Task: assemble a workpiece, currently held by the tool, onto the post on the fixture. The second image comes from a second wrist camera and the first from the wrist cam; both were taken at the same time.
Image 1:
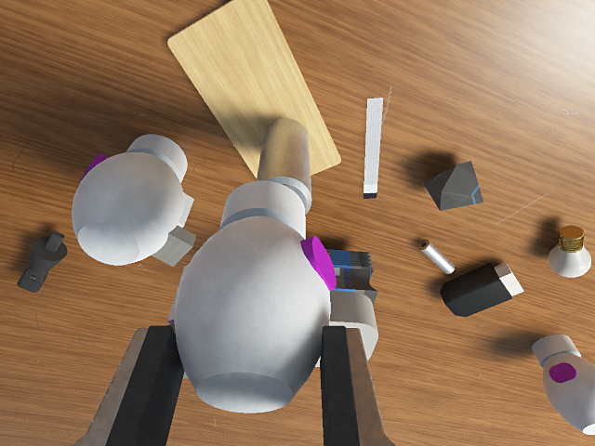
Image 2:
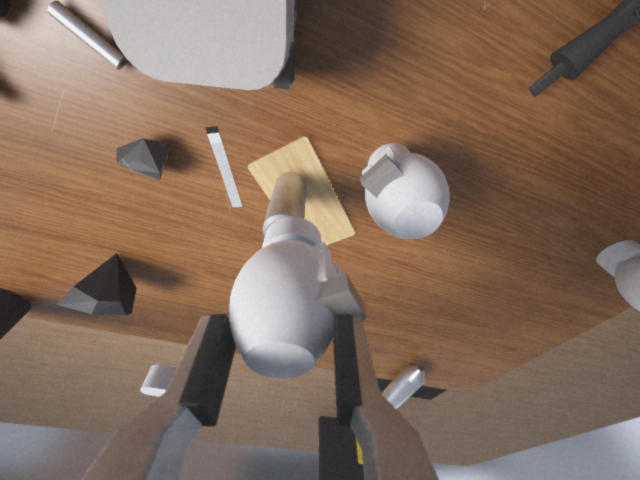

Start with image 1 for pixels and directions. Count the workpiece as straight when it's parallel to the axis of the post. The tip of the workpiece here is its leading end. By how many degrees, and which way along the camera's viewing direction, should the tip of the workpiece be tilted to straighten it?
3° away from the camera
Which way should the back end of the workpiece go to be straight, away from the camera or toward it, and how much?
Toward the camera, 3 degrees.
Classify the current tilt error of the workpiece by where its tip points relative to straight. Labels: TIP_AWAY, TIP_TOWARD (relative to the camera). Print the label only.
TIP_TOWARD
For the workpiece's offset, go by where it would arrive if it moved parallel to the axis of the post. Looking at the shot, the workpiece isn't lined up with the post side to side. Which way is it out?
Left
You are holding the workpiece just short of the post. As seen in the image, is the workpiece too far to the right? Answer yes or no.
No
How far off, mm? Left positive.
6 mm
